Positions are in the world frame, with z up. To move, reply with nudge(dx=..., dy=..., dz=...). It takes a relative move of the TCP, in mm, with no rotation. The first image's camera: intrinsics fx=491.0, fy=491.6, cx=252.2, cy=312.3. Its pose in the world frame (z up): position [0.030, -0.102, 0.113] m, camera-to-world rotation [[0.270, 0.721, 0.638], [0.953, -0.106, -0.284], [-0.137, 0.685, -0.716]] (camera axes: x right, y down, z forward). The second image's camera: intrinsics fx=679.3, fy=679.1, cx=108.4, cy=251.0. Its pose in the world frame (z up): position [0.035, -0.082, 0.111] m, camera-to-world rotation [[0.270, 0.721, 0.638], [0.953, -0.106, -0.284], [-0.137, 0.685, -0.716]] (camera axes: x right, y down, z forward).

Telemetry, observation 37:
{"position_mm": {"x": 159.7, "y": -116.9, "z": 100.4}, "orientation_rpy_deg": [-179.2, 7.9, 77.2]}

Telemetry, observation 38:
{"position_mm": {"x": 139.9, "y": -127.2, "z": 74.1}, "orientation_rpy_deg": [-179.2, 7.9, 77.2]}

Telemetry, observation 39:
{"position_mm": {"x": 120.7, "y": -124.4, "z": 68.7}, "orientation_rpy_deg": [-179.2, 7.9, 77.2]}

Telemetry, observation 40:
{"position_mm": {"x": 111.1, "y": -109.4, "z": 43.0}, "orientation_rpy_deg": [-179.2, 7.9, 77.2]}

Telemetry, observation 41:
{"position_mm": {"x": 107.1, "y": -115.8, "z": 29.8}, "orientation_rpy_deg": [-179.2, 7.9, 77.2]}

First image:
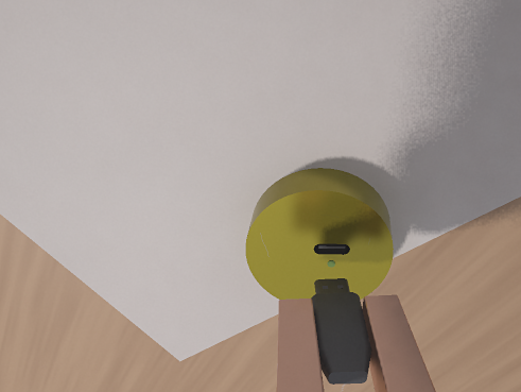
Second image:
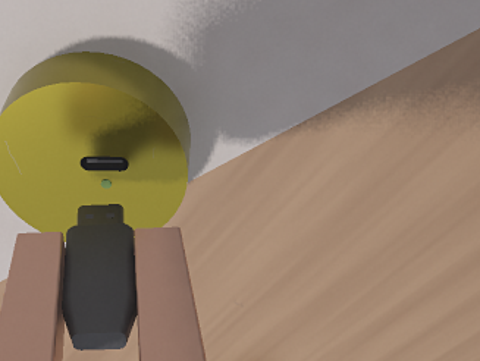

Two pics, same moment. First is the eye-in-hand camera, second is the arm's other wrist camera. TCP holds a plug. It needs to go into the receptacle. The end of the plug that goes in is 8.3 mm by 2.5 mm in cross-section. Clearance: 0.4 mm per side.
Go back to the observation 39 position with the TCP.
nudge(dx=13.6, dy=-8.6, dz=38.9)
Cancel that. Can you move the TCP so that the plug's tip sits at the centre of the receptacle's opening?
nudge(dx=-4.3, dy=0.8, dz=-7.6)
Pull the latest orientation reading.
[-179.2, 7.9, 77.2]
